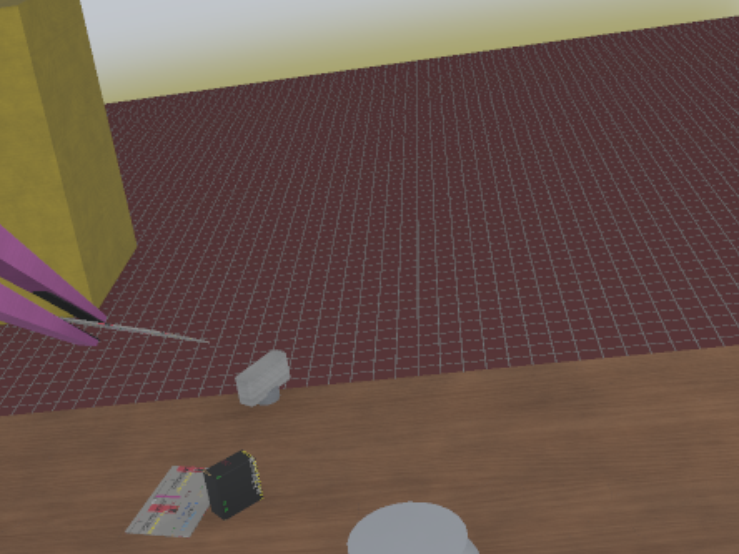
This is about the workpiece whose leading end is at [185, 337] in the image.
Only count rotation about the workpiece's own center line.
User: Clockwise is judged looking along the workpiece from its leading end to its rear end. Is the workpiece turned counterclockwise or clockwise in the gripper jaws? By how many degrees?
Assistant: Counterclockwise, 15 degrees

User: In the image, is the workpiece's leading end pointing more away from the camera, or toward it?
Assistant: Toward
